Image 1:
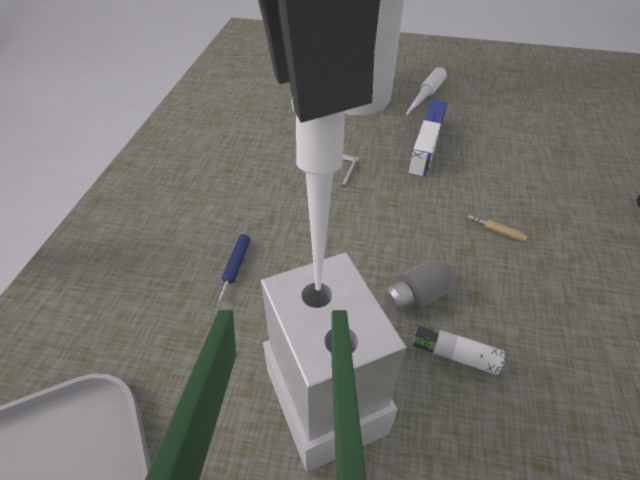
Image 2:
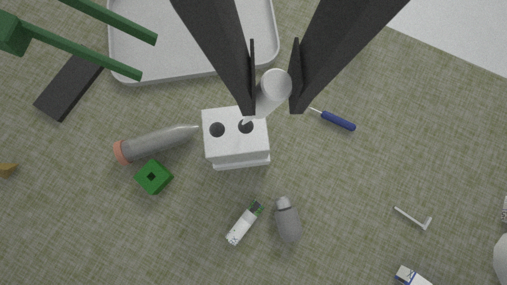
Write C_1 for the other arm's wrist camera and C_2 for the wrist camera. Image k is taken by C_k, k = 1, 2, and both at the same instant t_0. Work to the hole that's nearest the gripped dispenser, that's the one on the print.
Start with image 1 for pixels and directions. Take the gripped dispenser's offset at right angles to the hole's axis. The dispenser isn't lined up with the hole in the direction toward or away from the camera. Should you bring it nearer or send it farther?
Farther

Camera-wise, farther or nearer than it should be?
Nearer

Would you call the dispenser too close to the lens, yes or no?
Yes

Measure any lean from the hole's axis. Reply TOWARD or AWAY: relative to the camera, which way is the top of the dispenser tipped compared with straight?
AWAY
